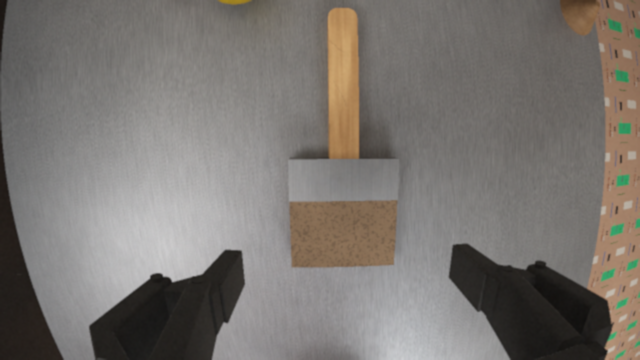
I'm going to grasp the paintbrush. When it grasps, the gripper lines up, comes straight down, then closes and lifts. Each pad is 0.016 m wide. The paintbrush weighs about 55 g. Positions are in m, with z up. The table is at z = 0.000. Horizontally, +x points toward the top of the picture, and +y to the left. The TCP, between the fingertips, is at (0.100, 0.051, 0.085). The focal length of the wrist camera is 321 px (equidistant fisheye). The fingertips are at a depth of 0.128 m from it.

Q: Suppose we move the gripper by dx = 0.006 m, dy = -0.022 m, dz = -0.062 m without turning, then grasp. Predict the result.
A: The fingers miss it, and close on air.

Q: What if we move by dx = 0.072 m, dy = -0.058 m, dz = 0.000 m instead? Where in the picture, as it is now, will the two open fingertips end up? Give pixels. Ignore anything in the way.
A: (388, 86) and (563, 102)

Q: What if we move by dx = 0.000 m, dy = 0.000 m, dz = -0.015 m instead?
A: (250, 254) and (438, 249)

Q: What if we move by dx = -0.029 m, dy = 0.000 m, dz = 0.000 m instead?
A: (249, 324) and (441, 317)

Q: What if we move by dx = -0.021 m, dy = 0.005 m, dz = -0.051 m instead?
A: (256, 262) and (406, 259)

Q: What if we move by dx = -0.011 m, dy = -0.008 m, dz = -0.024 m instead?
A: (271, 267) and (444, 261)

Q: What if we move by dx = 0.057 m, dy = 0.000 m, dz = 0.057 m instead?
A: (172, 129) and (555, 132)

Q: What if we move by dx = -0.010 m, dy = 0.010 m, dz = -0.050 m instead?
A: (246, 247) and (399, 245)
